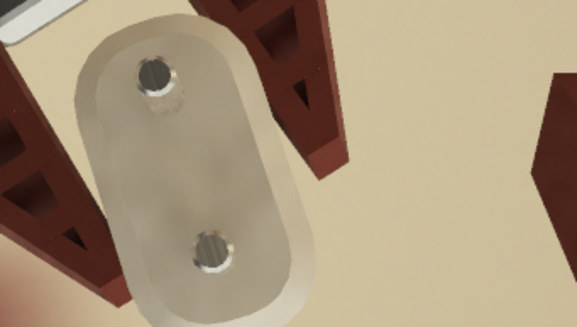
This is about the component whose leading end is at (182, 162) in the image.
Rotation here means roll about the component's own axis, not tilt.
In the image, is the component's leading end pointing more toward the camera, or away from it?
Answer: toward

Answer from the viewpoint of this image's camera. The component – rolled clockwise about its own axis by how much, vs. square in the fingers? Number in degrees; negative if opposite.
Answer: 15
